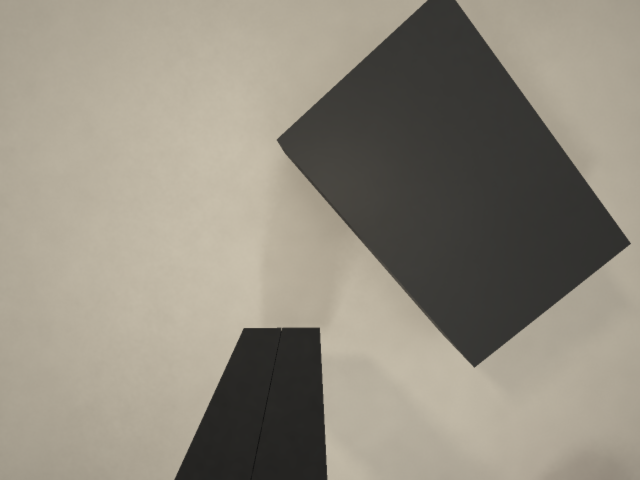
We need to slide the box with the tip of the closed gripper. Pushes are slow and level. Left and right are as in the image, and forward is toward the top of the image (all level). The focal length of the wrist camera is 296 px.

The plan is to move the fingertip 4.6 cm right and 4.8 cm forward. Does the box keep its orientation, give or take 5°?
Yes
